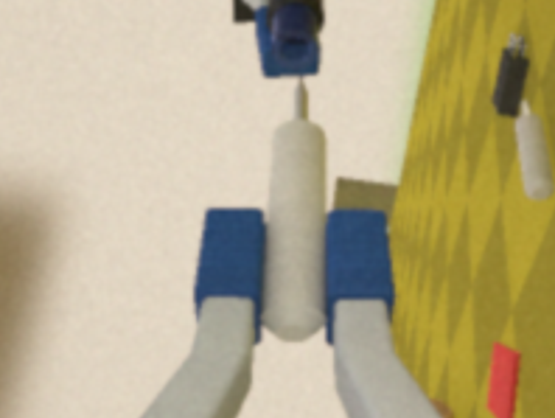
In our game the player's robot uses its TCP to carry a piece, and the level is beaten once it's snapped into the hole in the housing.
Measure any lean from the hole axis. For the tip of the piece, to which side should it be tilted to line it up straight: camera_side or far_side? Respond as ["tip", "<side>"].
["tip", "far_side"]

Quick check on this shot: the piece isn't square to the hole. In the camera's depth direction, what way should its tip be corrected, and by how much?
Away from the camera, 7°

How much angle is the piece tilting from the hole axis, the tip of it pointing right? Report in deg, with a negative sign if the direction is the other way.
1

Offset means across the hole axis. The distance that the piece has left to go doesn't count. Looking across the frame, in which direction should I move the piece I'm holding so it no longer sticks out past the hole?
To the left.

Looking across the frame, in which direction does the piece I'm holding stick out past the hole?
To the right.

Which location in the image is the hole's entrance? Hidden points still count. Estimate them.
(294, 50)

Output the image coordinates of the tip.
(301, 78)

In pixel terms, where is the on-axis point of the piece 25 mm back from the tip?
(297, 186)

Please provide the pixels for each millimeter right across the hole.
5.3

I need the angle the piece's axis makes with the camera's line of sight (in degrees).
42

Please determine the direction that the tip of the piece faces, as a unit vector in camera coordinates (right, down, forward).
[0.02, -0.75, 0.66]

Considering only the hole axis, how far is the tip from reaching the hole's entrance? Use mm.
9 mm

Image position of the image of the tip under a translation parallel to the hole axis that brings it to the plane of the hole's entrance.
(301, 50)
